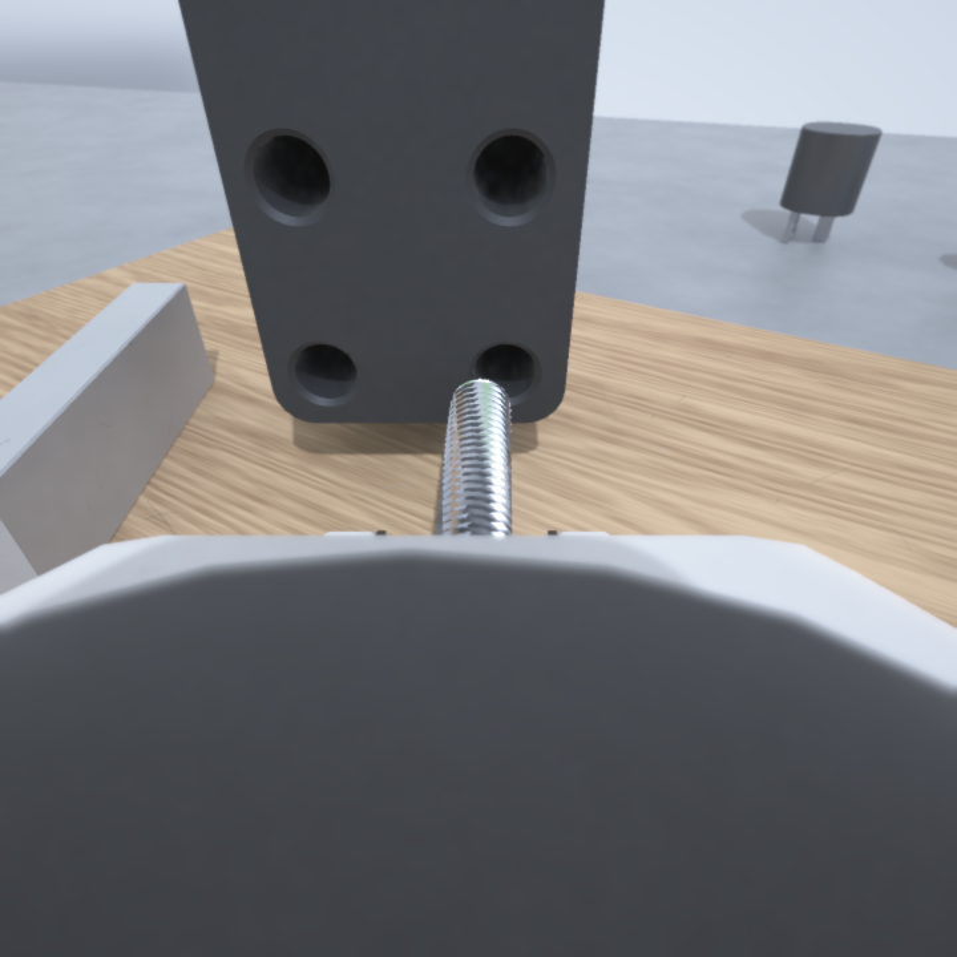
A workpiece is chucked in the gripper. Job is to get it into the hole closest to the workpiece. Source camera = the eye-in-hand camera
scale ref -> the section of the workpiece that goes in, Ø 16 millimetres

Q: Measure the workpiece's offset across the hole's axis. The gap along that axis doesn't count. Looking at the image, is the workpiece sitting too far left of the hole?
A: Yes

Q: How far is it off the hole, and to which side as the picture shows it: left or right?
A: 6.8 mm to the left

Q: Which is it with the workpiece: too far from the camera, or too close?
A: Too far from the camera, 3.7 mm.

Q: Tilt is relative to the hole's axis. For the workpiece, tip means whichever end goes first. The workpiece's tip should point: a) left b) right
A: a

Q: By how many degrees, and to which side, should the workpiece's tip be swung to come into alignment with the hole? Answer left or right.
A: 2 degrees, left
